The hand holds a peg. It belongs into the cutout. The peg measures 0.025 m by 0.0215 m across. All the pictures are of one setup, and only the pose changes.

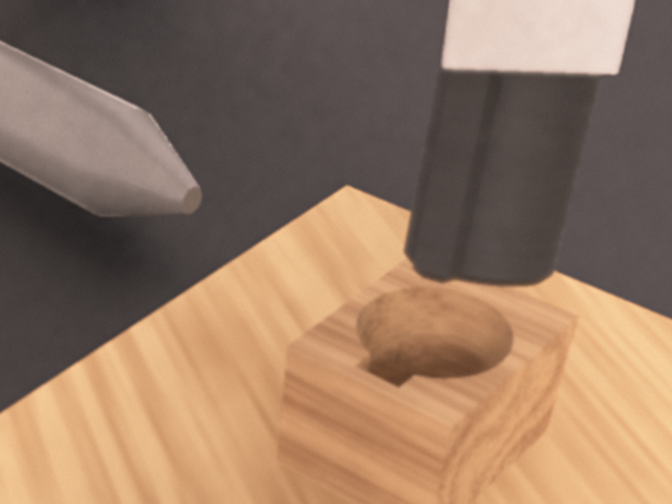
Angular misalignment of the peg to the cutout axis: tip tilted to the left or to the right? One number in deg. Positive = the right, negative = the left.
-0.7

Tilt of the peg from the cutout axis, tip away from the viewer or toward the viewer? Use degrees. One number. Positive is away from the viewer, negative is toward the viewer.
-20.4

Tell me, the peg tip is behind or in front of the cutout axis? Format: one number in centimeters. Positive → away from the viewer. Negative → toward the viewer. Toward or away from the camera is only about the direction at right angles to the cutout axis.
-0.21

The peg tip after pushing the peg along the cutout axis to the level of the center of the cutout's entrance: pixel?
(460, 342)

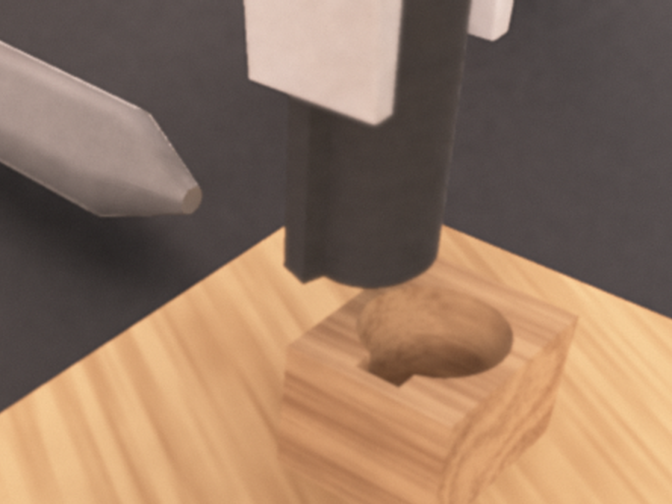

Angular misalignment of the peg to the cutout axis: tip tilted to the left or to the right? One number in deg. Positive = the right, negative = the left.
2.2

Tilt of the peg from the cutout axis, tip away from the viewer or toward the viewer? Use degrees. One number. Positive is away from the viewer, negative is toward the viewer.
2.5

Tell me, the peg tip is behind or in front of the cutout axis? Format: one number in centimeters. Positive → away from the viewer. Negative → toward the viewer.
1.12

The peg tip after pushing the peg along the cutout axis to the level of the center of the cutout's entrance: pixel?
(364, 281)
